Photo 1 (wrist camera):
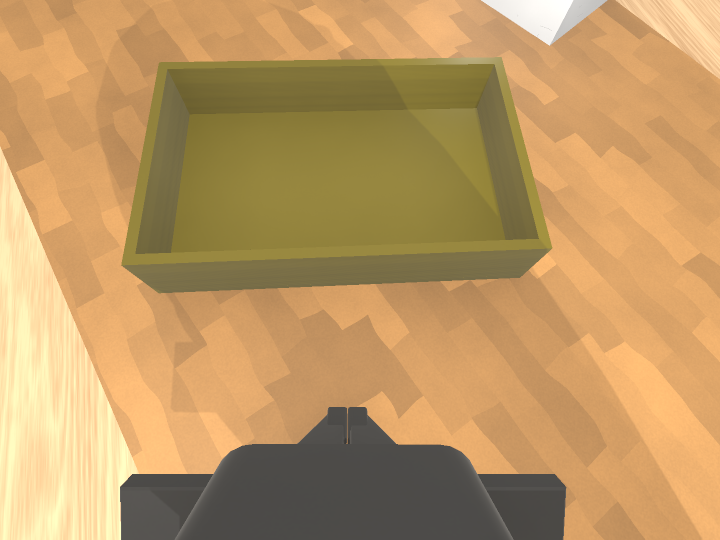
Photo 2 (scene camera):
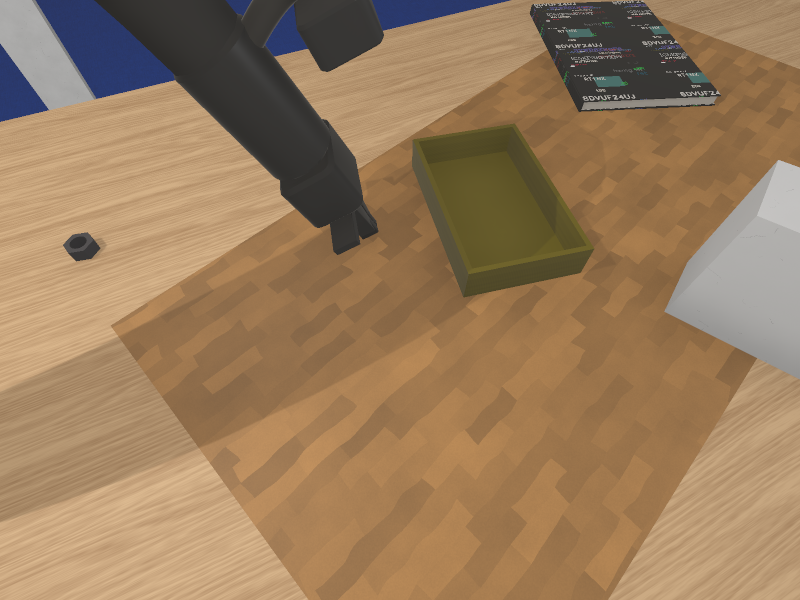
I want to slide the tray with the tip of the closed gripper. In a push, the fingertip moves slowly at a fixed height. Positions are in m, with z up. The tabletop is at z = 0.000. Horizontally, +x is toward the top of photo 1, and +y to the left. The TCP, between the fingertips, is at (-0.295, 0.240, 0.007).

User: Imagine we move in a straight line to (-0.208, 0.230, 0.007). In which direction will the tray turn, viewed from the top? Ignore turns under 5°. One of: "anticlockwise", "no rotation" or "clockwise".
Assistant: anticlockwise
